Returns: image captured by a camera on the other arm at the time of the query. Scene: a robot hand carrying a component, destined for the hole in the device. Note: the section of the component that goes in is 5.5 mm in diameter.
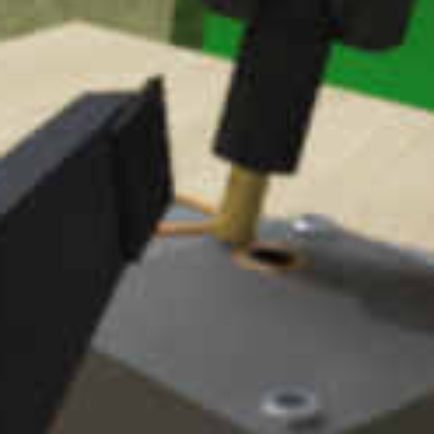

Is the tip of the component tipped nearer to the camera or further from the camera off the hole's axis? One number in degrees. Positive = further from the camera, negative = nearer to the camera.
-7
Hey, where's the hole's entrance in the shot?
[271, 257]
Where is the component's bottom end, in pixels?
[232, 242]
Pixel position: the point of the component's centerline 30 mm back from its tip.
[292, 20]
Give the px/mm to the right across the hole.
7.8
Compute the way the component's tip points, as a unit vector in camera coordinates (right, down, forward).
[-0.27, 0.96, 0.09]
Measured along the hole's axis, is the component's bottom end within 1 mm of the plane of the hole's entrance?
yes
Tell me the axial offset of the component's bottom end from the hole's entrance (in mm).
0.5 mm
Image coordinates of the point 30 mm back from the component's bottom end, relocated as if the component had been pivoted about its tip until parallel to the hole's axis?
[261, 19]
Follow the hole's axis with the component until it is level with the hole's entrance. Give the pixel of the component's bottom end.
[231, 246]
